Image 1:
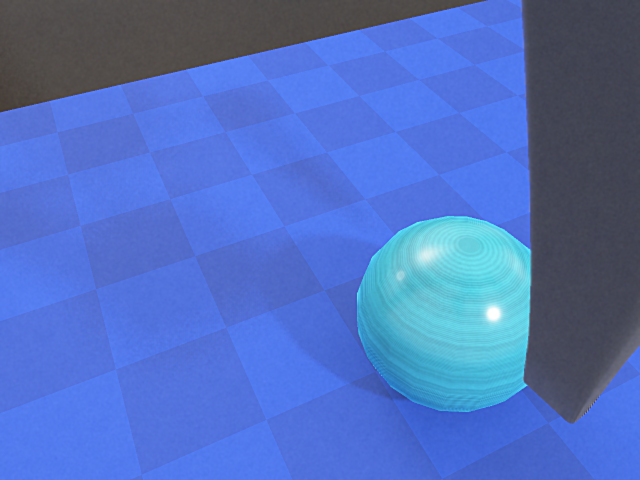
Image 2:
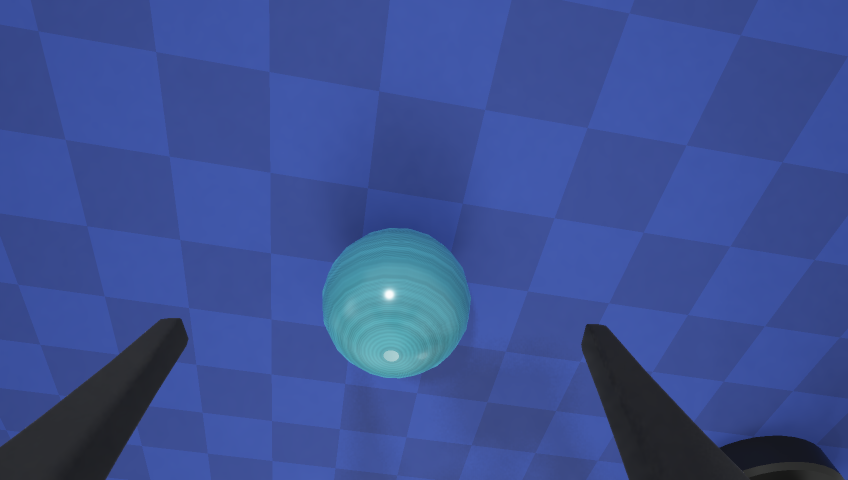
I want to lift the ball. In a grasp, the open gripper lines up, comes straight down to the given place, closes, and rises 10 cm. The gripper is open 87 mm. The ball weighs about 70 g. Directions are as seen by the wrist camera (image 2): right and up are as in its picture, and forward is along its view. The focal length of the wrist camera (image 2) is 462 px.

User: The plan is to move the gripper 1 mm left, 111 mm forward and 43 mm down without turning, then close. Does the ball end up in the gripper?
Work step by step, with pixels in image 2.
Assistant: Open fingertips: (307, 376) and (496, 379)
Their height above the table: 33 mm
Way in: clear.
Between the pads: nothing. They close 8 mm to the side of it.
Answer: No.

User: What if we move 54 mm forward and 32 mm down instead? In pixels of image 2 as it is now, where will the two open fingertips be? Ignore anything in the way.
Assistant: (267, 394) and (527, 399)

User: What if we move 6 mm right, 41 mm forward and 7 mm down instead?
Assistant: (271, 326) and (555, 330)
